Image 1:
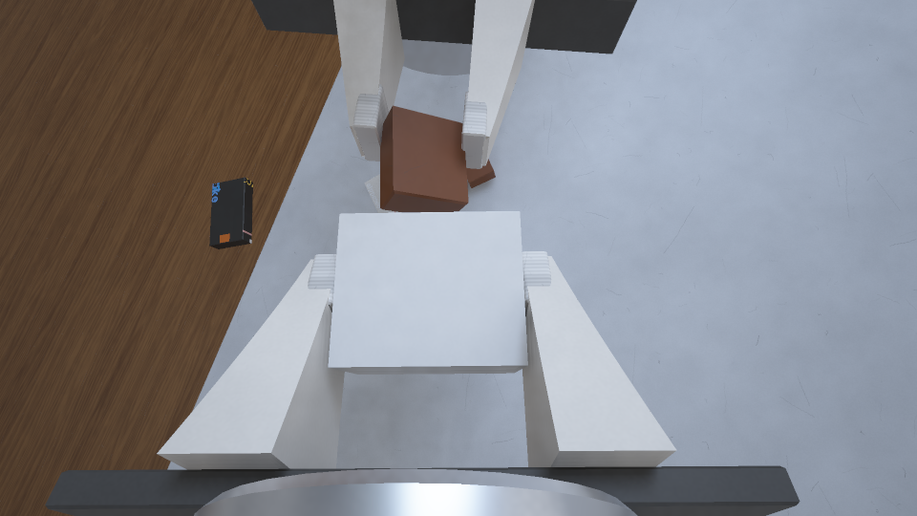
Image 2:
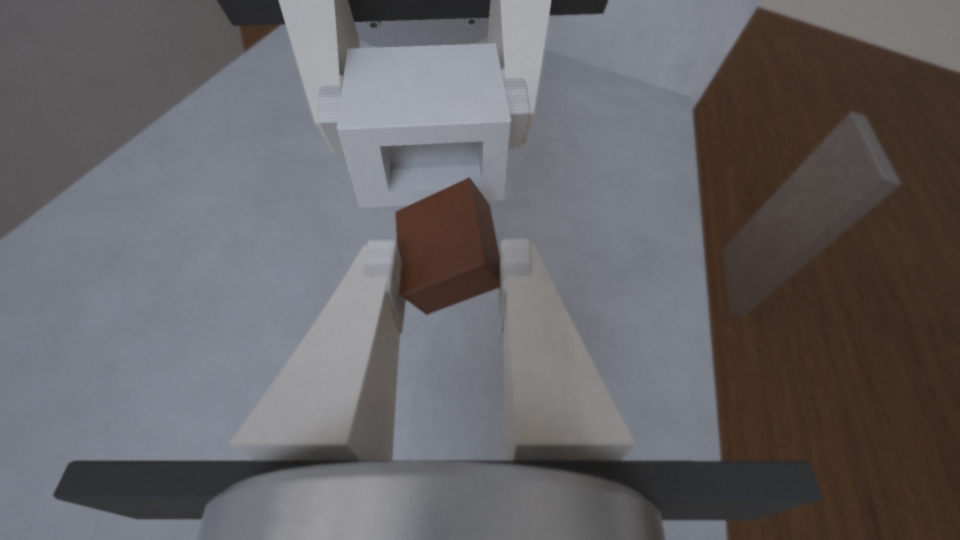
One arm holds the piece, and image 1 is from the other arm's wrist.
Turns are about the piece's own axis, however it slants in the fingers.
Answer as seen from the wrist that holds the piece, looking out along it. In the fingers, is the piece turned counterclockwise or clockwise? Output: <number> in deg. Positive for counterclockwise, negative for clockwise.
26
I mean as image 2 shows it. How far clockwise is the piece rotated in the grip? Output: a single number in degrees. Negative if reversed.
-26
